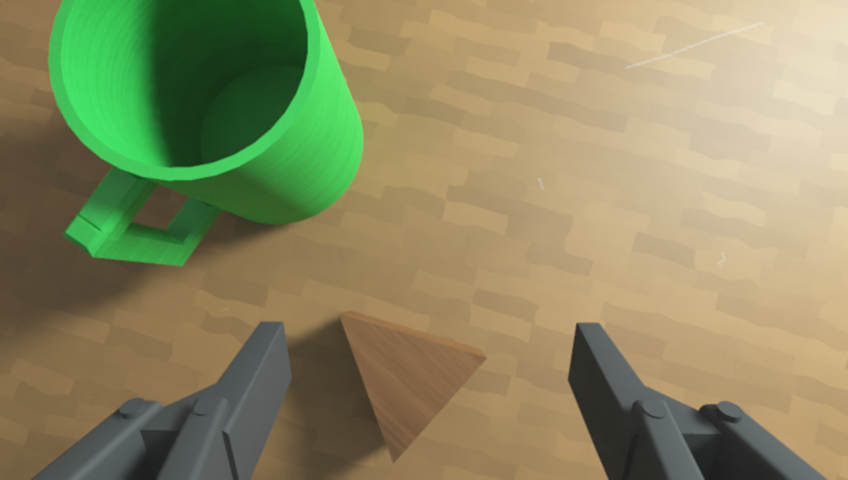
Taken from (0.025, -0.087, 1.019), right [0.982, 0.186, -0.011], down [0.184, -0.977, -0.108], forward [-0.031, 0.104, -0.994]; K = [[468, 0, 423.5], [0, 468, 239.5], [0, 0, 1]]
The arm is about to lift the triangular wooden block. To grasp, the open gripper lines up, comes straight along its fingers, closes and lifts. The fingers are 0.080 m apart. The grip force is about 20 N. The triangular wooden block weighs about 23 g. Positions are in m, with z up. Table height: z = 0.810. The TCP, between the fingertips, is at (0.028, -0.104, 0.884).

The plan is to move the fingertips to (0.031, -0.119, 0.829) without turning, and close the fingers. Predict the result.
It's held firmly, and lifts cleanly.

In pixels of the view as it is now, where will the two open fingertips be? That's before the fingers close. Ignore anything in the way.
(327, 372) and (529, 373)
